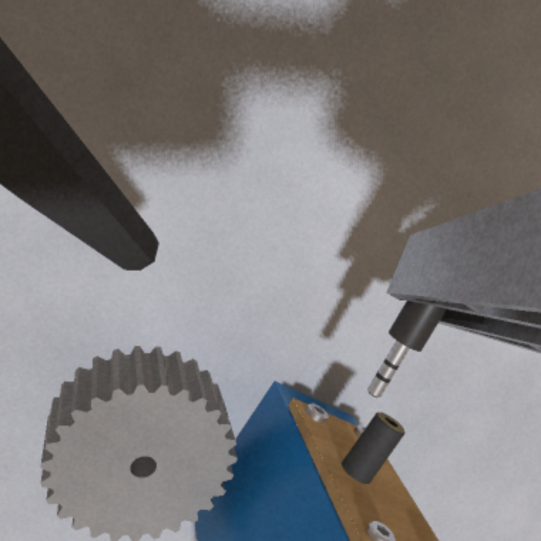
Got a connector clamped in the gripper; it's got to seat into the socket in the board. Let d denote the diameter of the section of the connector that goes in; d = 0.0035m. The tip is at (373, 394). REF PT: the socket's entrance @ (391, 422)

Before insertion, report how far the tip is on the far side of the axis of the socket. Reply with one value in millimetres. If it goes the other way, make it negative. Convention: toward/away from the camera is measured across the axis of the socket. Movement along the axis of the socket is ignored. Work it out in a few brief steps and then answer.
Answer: Tip at (373, 394), socket at (391, 422)
Gap along the axis ≈ 5.2 mm
Pushed straight in, it lands at (360, 413)
Its miss has a component of 11.1 px toward the camera
Scale that way ≈ 1.21 px/mm
Offset = 11.1 / 1.21 = 9.2 mm
=> -9.2

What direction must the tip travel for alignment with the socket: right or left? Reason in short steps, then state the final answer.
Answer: Tip at (373, 394), socket at (391, 422)
Gap along the axis ≈ 5.2 mm
Pushed straight in, it lands at (360, 413)
Its miss has a component of 30.7 px left
Scale that way ≈ 4.41 px/mm
Offset = 30.7 / 4.41 = 7.0 mm
=> right

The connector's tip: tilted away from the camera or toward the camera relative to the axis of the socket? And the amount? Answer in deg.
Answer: 3° away

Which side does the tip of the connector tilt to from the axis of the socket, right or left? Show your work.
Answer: Tip at (373, 394)
20 mm back along its center line: (418, 317)
If it were straight, that would be at (424, 320)
The difference has a component of 5.9 px left
At about 4.64 px/mm, that's 5.9 / 4.64 = 1.3 mm
Its back end leans asin(1.3 / 20) = 4° that way, so its tip points right
=> right

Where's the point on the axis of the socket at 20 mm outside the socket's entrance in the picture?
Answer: (439, 353)

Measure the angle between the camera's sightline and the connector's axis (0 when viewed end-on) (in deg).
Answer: 73

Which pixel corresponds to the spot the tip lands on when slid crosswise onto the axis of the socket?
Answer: (403, 404)

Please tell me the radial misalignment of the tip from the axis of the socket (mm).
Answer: 11.5
